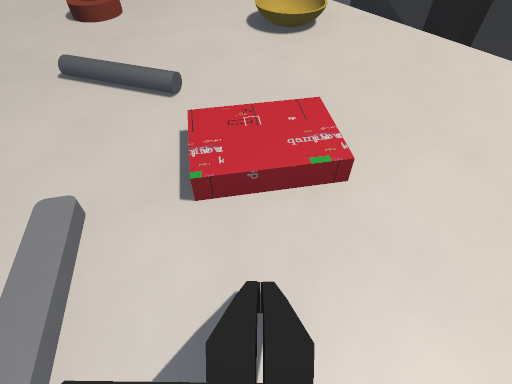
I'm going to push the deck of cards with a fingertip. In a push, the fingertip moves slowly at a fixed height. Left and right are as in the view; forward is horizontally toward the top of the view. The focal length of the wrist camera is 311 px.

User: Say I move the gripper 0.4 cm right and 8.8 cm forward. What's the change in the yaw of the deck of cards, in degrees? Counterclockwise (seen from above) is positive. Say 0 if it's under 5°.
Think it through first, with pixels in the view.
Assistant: The push goes from (260, 290) to (265, 162).
In the view, it goes mostly up.
The center of mass is at (263, 143).
The push's line passes through the center of mass.
Pushing up, through the center of mass, slides it with almost no turn.
Answer: 0
